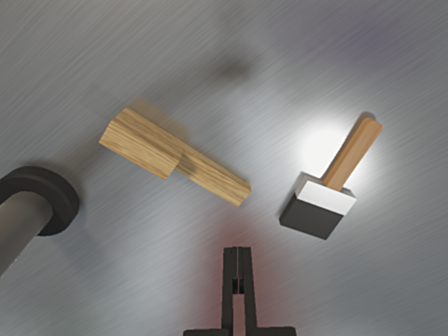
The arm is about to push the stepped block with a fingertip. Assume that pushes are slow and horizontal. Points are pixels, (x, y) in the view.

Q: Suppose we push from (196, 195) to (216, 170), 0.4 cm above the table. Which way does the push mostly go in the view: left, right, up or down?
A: up

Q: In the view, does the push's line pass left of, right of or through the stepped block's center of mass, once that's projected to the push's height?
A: Right of it

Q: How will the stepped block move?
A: It slides, and turns counterclockwise by about 20° (seen from above).
